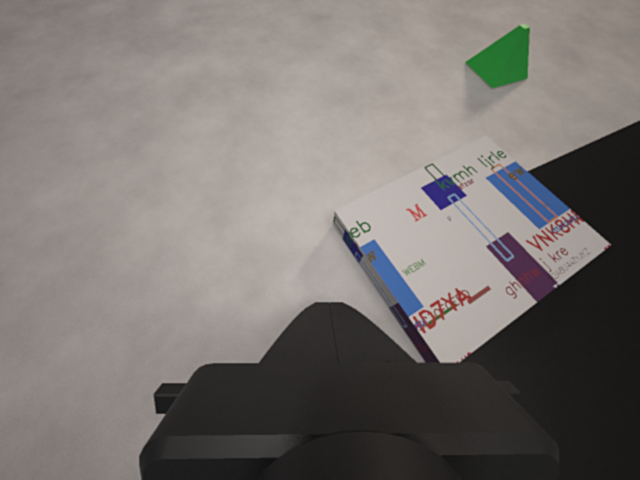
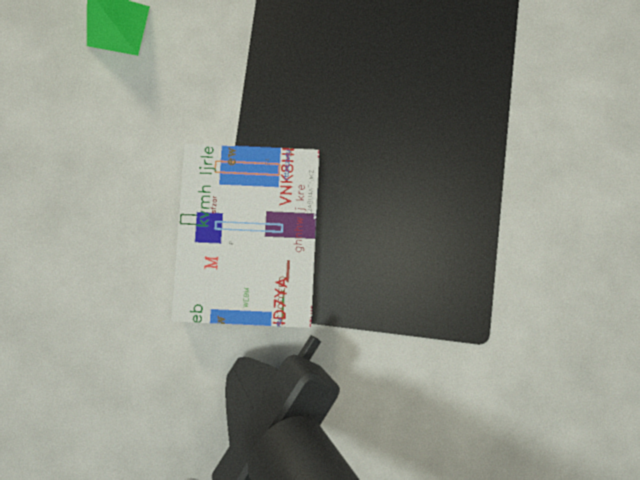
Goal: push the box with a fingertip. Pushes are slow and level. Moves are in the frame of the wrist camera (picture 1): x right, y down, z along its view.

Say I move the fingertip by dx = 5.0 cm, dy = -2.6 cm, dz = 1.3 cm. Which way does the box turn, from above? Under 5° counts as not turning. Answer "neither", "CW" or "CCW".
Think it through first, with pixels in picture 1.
The push goes from (328, 312) to (401, 268).
In picture 1, it goes mostly right.
The center of mass is at (462, 233).
The push's line passes through the center of mass.
Pushing right, through the center of mass, slides it with almost no turn.
Answer: neither

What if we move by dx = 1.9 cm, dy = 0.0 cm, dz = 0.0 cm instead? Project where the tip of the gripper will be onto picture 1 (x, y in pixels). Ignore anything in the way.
(358, 312)

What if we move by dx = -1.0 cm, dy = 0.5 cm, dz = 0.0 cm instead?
(312, 320)
